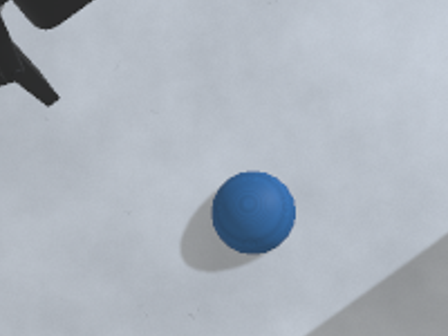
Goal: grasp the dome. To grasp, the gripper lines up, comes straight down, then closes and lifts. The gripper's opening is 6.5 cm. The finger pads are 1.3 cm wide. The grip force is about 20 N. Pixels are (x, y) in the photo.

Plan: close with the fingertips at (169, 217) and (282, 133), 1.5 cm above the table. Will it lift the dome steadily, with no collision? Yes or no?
No
